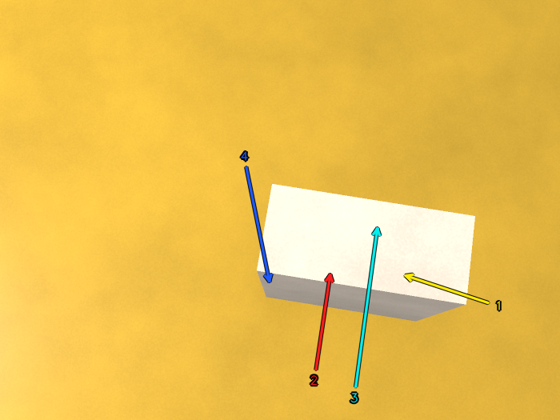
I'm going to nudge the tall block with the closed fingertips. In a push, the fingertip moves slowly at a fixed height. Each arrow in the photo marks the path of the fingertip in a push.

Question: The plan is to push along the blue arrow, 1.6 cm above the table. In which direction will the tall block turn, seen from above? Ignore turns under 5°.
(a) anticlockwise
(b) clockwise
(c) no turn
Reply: a
